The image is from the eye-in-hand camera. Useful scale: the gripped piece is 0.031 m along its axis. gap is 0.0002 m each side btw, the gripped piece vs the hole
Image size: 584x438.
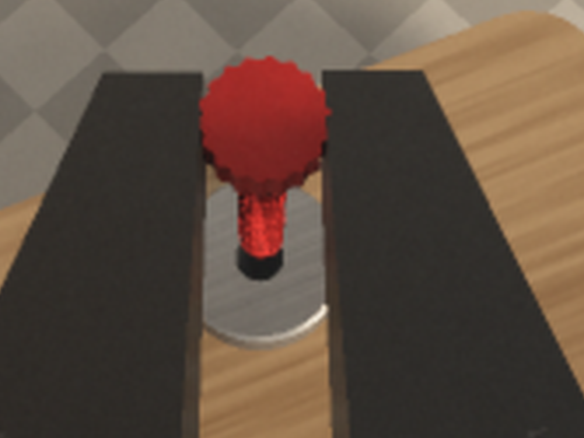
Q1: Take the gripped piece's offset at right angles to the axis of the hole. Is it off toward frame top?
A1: No

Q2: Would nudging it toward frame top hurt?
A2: No
